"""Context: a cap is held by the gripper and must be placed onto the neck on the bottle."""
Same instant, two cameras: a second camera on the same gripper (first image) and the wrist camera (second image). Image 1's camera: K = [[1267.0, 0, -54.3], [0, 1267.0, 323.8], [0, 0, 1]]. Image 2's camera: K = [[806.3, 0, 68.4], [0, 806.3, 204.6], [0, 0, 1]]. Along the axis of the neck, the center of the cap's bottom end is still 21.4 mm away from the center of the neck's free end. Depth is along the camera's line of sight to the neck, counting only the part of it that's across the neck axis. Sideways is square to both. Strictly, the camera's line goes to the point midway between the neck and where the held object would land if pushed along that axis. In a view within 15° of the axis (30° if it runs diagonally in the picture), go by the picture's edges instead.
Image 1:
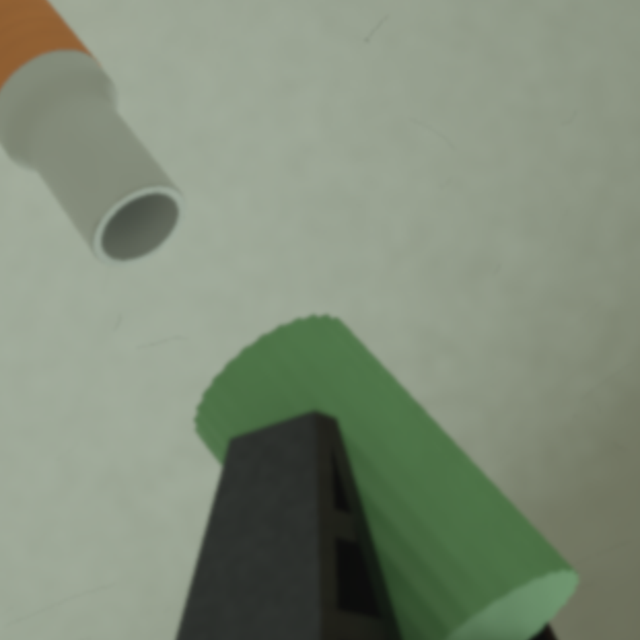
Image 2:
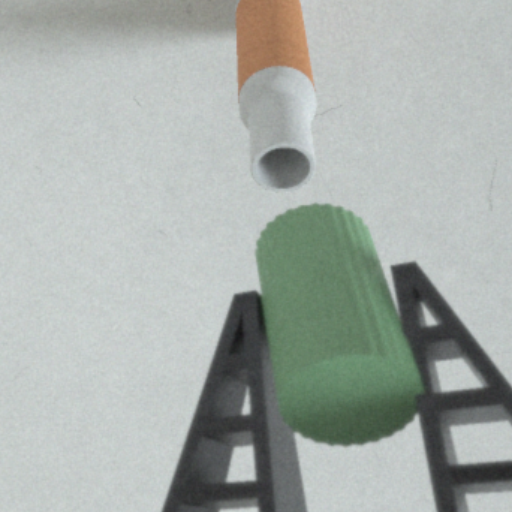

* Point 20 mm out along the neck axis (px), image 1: (241, 365)
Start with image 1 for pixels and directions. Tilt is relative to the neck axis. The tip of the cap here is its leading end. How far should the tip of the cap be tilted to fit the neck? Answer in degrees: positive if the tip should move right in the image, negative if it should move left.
+3°
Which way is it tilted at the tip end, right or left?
left
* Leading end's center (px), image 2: (312, 248)
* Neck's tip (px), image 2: (283, 168)
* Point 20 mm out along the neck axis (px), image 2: (290, 248)
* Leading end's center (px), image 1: (271, 381)
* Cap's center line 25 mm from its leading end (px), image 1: (455, 599)
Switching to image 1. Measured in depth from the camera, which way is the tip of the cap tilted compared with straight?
Toward the camera
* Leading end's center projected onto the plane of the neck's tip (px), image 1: (161, 234)
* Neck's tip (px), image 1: (140, 227)
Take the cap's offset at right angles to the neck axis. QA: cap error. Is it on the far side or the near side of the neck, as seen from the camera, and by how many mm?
Far side, 3 mm
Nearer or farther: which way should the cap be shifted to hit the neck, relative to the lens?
Nearer
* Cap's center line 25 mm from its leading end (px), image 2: (344, 377)
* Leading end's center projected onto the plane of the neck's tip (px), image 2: (301, 162)
